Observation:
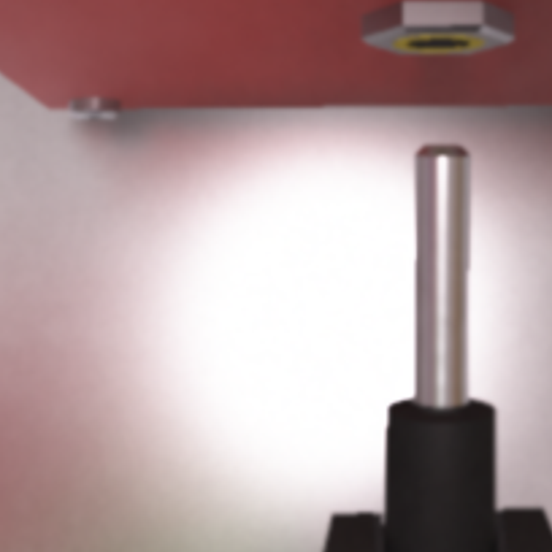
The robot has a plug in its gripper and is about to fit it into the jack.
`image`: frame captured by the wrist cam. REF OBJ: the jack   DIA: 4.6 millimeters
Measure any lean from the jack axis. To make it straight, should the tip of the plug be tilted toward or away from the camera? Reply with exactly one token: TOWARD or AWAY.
AWAY
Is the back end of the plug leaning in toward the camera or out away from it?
away
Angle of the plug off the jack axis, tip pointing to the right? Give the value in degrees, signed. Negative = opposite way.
2
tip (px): (442, 146)
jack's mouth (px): (438, 43)
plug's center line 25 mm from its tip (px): (439, 513)
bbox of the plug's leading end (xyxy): [422, 144, 462, 147]
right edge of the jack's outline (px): (470, 42)
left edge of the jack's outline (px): (405, 44)
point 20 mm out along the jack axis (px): (444, 338)
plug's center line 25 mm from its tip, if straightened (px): (450, 529)
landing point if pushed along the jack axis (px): (440, 47)
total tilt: 11°
